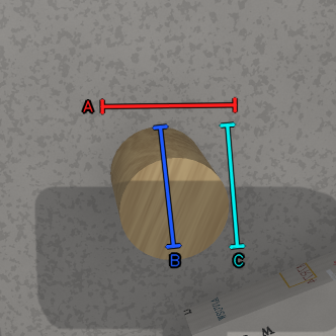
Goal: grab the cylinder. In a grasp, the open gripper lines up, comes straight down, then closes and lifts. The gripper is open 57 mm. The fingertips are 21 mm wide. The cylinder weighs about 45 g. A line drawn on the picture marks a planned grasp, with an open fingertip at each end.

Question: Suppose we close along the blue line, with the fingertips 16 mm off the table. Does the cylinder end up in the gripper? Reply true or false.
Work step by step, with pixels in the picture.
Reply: Open fingertips: (160, 127) and (173, 246)
Way in: clear.
The fingers overlap it by 33 mm from their tips.
Width at the pads: 43 mm
Once gripped, the pads press on it head-on.
Weight: about 45 g
Center of mass: (165, 189), 2 mm horizontally from the middle of where it's gripped
The pads can hold that.
Answer: true
